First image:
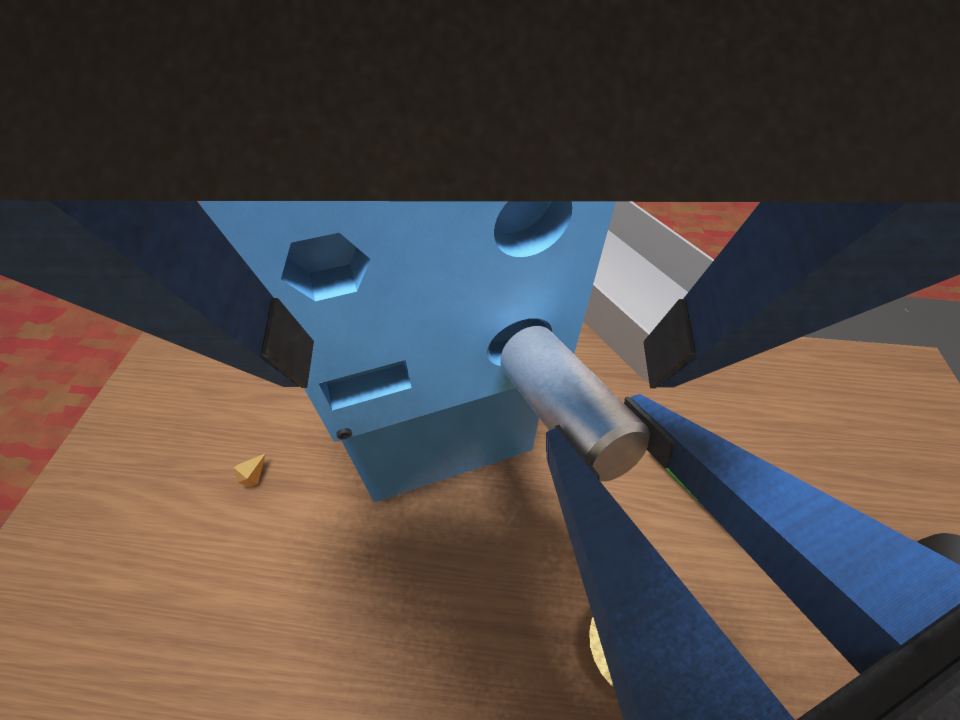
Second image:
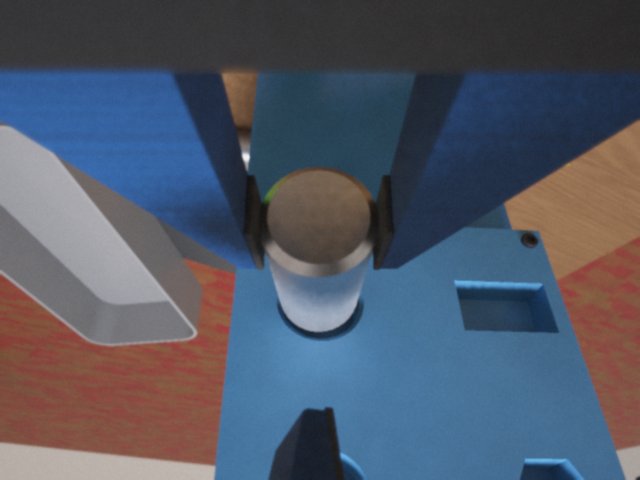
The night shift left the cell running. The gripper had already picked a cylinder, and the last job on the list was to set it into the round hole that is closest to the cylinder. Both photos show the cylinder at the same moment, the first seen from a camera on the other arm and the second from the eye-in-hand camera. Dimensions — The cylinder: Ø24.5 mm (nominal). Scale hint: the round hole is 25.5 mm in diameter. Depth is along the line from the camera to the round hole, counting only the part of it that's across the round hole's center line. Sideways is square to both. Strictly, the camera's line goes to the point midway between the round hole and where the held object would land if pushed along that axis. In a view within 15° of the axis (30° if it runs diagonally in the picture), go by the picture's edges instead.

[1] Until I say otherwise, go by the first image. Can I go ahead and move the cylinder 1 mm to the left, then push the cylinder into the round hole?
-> No. Swing the cylinder's rear end 10 deg to the left and 12 deg away from the viewer, pivoting on its tip. Then make that move, and slide it straight in.
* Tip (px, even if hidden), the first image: [525, 350]
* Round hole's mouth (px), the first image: [519, 343]
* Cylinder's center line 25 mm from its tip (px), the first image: [558, 387]
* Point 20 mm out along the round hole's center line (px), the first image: [540, 382]
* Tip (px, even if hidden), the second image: [318, 294]
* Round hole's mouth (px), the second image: [320, 300]
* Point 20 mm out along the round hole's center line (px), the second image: [326, 266]
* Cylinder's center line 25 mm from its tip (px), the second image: [318, 270]
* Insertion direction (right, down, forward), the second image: [-0.09, 0.59, 0.80]
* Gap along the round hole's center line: 4 mm
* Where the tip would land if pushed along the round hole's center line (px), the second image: [317, 300]
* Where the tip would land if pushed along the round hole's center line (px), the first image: [522, 342]
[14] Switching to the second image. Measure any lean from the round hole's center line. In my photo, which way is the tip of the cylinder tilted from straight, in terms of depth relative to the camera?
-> Away from the camera
